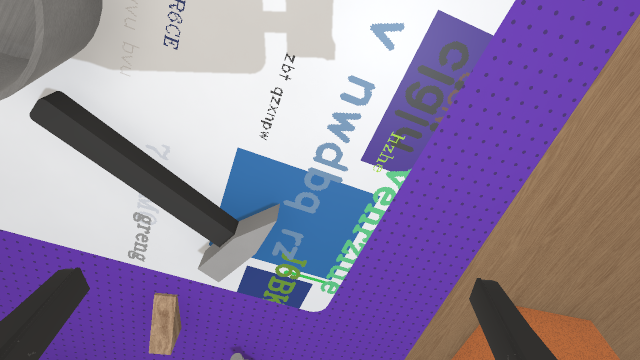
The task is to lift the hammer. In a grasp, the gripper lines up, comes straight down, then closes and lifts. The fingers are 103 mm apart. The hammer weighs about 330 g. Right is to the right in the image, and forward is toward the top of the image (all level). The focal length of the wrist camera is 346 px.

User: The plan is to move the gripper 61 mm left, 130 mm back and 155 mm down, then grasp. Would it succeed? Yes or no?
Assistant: Yes

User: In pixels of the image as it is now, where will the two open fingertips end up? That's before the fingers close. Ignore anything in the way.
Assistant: (176, 244) and (298, 247)

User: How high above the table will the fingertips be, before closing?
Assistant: 20 mm

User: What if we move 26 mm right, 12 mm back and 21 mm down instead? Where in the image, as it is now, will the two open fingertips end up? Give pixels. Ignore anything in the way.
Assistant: (211, 255) and (519, 263)

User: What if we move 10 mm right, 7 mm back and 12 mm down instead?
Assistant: (148, 264) and (486, 273)
